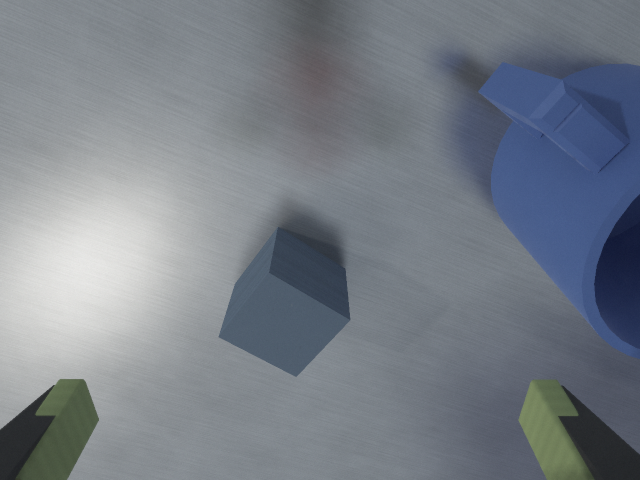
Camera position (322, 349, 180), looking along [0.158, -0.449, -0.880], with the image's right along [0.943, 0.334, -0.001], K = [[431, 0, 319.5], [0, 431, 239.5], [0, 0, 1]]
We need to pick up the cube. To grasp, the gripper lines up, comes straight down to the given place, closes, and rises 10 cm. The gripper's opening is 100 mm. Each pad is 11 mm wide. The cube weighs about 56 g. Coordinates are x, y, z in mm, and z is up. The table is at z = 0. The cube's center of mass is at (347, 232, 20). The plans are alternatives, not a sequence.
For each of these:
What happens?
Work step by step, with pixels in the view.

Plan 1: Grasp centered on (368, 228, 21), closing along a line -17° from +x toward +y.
Open fingertips: (235, 266) and (406, 368)
Their height above the table: 21 mm
Way in: clear.
The fingers overlap it by 19 mm from their tips.
Width at the pads: 39 mm
Once gripped, the pads press on it head-on.
Weight: about 56 g
Center of mass: (286, 300), 2 mm horizontally from the middle of where it's gripped
The pads can hold that.
Answer: It's held firmly, and lifts cleanly.

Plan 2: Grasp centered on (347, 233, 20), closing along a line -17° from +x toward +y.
Open fingertips: (189, 243) and (371, 350)
Their height above the table: 20 mm
Way in: clear.
The fingers overlap it by 19 mm from their tips.
Width at the pads: 39 mm
Once gripped, the pads press on it head-on.
Weight: about 56 g
Center of mass: (286, 300), 0 mm horizontally from the middle of where it's gripped
The pads can hold that.
Answer: It's held firmly, and lifts cleanly.

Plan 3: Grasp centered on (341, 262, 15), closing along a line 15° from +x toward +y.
Open fingertips: (178, 227) and (408, 245)
Their height above the table: 15 mm
Way in: clear.
The fingers overlap it by 25 mm from their tips.
They meet a corner or a slope.
That's too steep for friction to hold.
Answer: It slips out as the fingers close.
